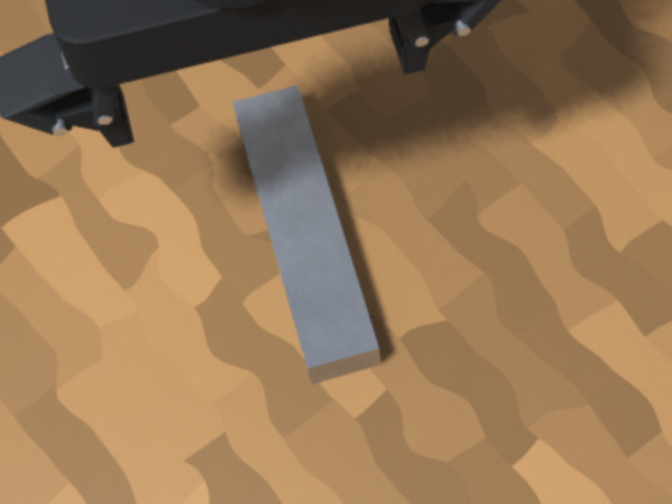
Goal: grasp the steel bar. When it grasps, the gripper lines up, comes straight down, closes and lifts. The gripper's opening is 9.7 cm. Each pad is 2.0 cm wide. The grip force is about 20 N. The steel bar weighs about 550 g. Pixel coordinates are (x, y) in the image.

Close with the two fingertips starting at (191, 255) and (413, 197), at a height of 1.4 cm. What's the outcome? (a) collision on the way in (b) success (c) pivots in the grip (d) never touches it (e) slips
b
